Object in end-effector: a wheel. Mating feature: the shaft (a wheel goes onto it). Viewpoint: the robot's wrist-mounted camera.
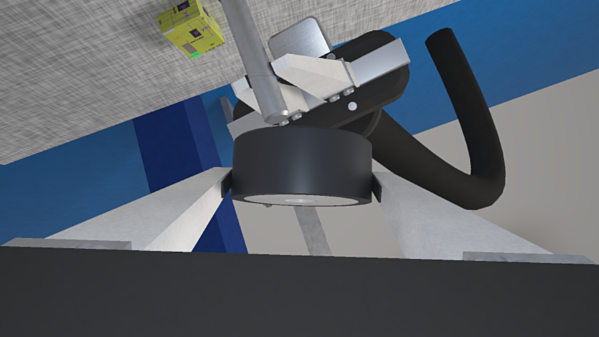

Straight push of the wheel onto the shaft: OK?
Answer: Not yet. Swing the wheel's back end 22 degrees right, pivoting on its leading end. Move the wheel 5 mm left and 1 mm toward the camera. Then push it straight on.
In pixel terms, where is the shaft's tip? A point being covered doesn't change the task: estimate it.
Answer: x=277, y=119
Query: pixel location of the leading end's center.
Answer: x=302, y=144
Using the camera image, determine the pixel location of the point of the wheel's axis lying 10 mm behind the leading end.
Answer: x=301, y=174
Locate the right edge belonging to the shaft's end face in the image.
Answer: x=287, y=115
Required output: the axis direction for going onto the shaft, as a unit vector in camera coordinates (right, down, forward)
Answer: [-0.34, -0.92, 0.21]
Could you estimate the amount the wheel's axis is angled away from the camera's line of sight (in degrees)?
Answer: 76
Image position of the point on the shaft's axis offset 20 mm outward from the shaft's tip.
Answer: x=299, y=176
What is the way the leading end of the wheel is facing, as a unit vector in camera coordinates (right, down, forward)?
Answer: [0.03, -0.98, 0.17]
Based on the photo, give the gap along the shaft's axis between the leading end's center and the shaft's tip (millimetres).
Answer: 10
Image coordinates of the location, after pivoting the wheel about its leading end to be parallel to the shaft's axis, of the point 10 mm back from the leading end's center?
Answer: x=313, y=172
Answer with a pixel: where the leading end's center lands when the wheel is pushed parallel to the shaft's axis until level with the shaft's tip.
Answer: x=291, y=115
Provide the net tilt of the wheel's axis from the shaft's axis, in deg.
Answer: 22
